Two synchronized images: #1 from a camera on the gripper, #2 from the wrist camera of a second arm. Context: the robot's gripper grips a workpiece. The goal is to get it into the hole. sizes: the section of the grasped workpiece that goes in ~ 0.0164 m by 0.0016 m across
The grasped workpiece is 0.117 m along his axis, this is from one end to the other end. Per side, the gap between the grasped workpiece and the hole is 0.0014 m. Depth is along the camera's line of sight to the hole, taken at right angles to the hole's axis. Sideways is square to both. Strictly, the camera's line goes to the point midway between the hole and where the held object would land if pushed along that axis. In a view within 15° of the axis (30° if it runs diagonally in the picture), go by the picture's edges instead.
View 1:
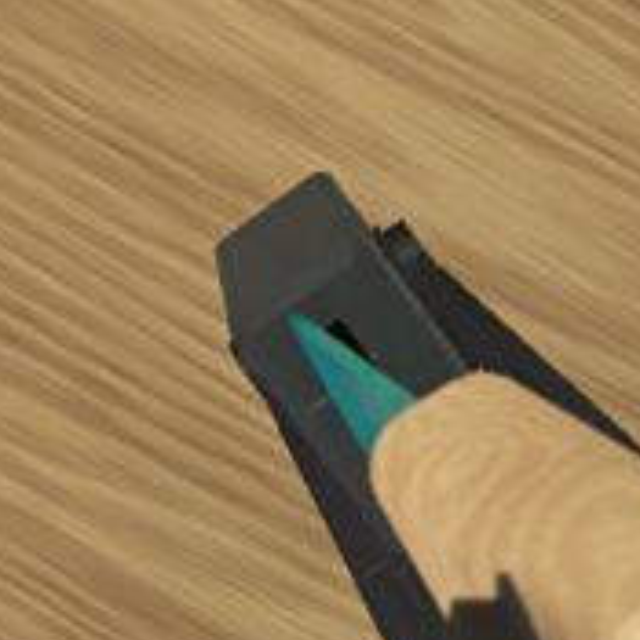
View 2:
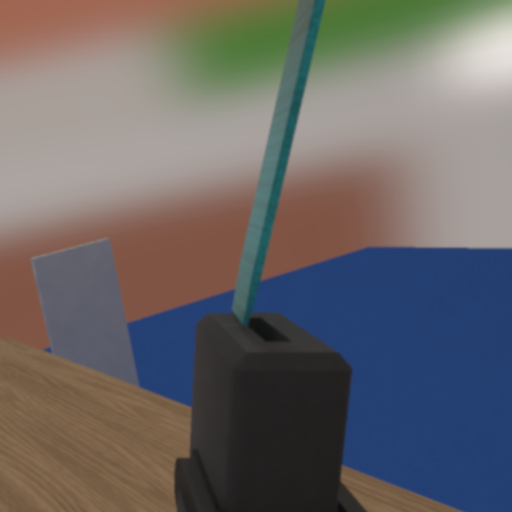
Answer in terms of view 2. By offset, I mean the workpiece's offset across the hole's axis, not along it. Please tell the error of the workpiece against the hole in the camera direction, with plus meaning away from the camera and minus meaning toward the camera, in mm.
+4 mm

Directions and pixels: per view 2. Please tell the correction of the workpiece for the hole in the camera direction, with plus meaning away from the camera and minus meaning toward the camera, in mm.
-4 mm

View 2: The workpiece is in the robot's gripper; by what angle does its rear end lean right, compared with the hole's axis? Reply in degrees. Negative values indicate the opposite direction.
9

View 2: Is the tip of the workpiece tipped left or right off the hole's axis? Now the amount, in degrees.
Left, 9 degrees

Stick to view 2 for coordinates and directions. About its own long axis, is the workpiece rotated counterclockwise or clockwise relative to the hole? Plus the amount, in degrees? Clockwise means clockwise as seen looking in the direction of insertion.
Clockwise, 7 degrees

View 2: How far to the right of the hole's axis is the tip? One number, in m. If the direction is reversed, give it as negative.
-0.004

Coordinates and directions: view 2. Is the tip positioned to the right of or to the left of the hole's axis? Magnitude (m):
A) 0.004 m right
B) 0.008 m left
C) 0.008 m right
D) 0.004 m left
D

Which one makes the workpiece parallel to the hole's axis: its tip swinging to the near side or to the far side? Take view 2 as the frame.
Far side

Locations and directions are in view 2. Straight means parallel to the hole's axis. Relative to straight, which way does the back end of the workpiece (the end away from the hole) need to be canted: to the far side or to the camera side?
Camera side

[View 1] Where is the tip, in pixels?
(325, 378)

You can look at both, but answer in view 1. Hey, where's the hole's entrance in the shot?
(374, 397)

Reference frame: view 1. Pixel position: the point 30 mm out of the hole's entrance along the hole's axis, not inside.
(410, 488)

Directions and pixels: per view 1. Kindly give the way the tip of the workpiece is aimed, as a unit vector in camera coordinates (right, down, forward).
[-0.14, -0.15, 0.98]

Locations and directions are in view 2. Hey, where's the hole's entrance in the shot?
(263, 328)

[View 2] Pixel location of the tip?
(239, 317)

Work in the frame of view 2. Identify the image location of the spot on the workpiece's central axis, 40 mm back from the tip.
(292, 80)

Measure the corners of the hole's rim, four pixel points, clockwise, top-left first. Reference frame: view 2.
(237, 317), (260, 317), (292, 341), (265, 341)

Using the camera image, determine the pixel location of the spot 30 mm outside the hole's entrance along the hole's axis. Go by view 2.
(276, 145)

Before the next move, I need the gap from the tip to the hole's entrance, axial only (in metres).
0.001 m

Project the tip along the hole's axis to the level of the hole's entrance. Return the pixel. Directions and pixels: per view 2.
(238, 322)

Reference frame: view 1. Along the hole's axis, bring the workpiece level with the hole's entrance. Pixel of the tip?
(325, 375)

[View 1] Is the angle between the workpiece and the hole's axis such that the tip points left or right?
Left
